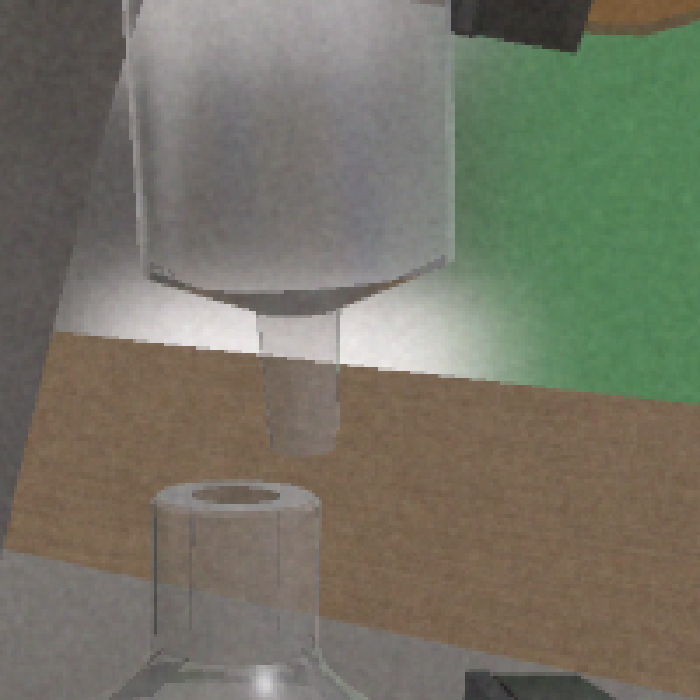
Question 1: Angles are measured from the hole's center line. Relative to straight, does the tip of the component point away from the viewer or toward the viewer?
away
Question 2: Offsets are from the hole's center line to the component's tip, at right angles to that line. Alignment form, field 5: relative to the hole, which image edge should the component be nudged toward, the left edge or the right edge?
Left edge
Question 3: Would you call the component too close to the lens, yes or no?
Yes
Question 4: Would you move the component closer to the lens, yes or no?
No
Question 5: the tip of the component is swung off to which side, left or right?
right
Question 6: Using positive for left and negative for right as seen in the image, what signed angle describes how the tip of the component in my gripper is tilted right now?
-3°
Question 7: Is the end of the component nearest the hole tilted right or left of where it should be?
right
